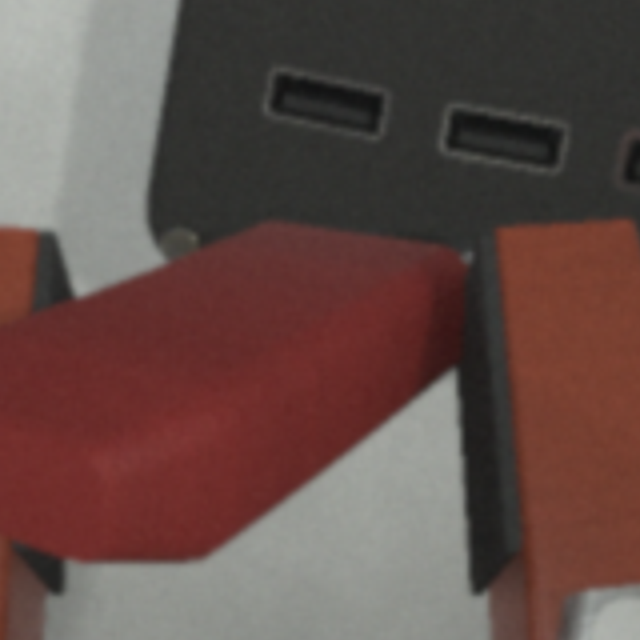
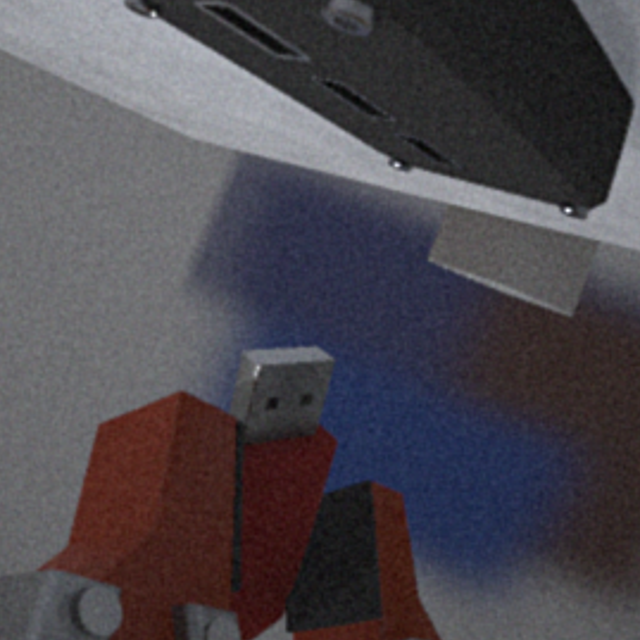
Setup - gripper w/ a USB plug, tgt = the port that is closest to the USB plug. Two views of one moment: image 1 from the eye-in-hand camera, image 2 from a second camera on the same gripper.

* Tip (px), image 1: [419, 257]
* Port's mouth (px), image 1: [504, 138]
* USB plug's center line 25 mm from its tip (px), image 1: [274, 342]
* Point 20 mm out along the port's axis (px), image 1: [488, 193]
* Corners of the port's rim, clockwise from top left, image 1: [450, 105], [566, 127], [557, 171], [442, 149]
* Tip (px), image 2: [289, 355]
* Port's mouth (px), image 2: [355, 99]
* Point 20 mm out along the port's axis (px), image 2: [297, 244]
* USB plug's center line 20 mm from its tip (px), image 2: [259, 479]
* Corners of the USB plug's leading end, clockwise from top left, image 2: [241, 349], [317, 345], [336, 359], [259, 365]
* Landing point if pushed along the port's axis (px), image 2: [387, 115]
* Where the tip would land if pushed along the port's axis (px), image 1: [461, 153]

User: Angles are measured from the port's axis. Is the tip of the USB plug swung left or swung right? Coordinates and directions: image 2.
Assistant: It's swung left.

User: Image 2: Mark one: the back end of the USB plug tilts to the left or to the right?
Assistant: right

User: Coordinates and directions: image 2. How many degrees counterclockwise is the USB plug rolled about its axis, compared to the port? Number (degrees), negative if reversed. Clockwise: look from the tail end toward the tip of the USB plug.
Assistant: 9.4

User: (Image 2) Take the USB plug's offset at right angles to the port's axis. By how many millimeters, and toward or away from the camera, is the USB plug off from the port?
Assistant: 1.5 mm away from the camera.

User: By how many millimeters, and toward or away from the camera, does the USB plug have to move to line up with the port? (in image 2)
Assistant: 1.5 mm toward the camera.

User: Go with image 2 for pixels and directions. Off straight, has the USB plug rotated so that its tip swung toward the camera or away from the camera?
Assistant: Toward the camera

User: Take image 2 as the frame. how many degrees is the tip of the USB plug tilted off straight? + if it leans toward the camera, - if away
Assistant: +12.8°
